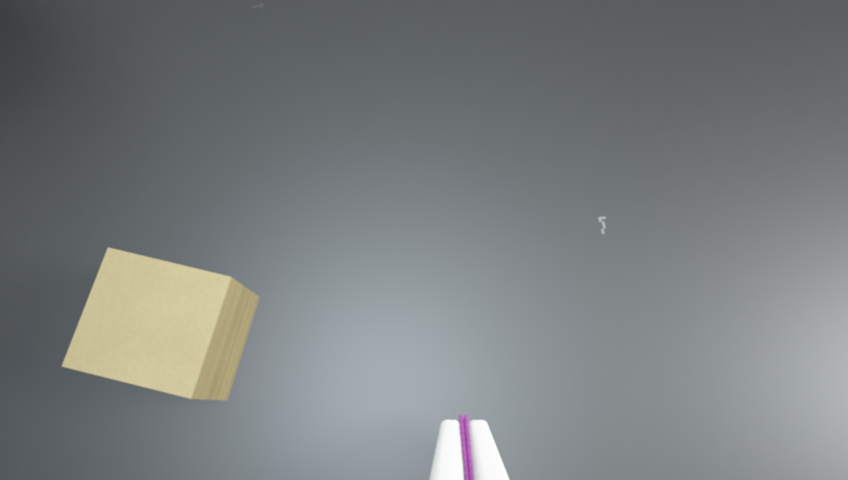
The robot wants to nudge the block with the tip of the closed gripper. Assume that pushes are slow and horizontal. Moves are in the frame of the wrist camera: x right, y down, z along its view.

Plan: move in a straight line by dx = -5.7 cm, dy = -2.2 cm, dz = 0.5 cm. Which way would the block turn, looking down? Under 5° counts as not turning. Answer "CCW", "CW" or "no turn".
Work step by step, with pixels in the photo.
The push goes from (461, 444) to (210, 342).
In the photo, it goes mostly left.
The center of mass is at (170, 328). Projected to the push's height, it's at (180, 331).
The push's line passes through the center of mass.
Pushing left, through the center of mass, slides it with almost no turn.
Answer: no turn

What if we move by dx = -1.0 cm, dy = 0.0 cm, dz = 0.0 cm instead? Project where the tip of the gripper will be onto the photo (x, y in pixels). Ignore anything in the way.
(417, 444)

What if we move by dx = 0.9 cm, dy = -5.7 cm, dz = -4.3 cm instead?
(541, 163)
